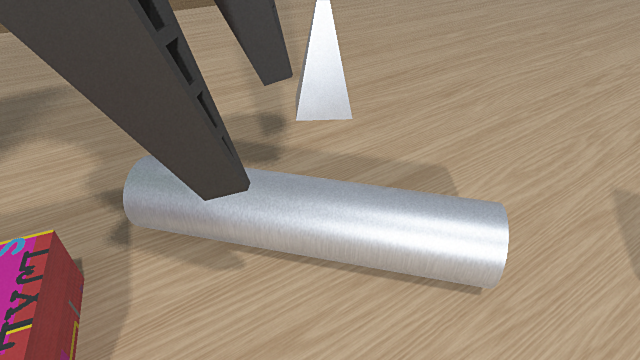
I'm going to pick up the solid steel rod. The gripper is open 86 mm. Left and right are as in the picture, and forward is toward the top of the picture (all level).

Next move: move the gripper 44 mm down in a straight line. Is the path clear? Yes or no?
Yes
